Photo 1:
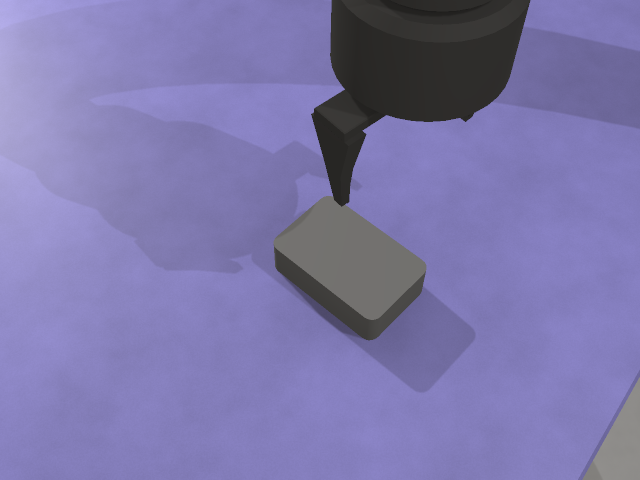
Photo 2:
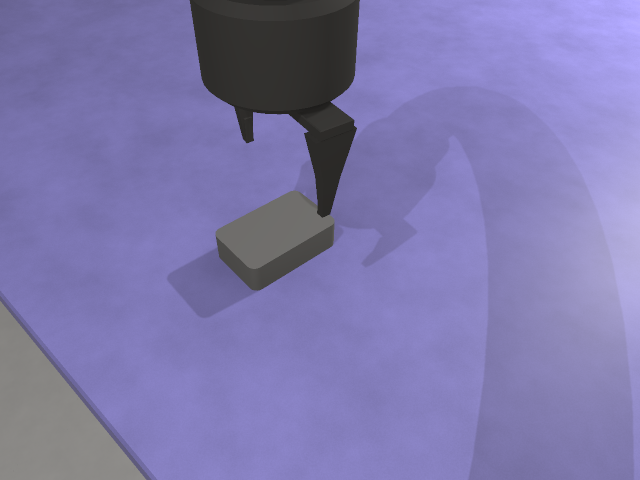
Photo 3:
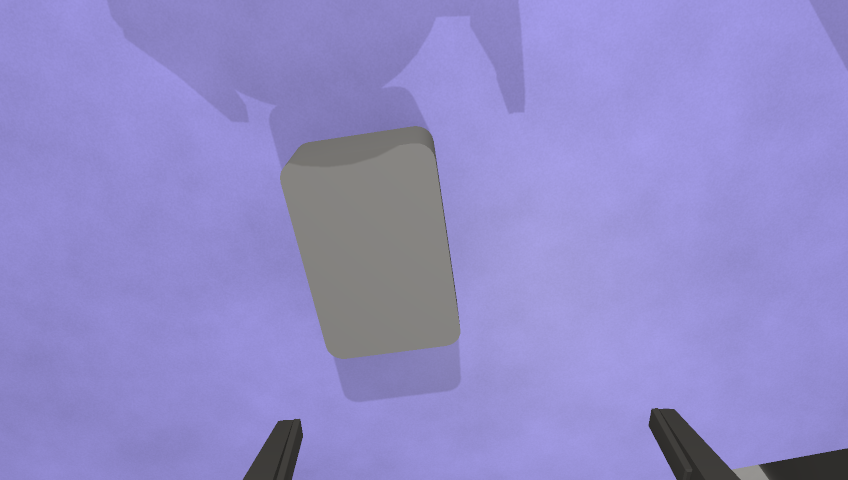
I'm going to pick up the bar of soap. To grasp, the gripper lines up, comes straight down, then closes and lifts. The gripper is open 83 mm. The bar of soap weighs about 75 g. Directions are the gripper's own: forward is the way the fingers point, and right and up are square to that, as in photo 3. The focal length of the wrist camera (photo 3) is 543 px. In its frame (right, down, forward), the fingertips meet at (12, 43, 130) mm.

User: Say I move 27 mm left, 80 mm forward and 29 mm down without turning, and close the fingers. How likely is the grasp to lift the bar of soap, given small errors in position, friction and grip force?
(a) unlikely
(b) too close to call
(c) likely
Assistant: b

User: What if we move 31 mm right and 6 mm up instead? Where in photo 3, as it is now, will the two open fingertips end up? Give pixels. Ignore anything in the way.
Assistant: (428, 402) and (784, 392)

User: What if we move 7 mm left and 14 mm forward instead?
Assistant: (285, 389) and (602, 379)
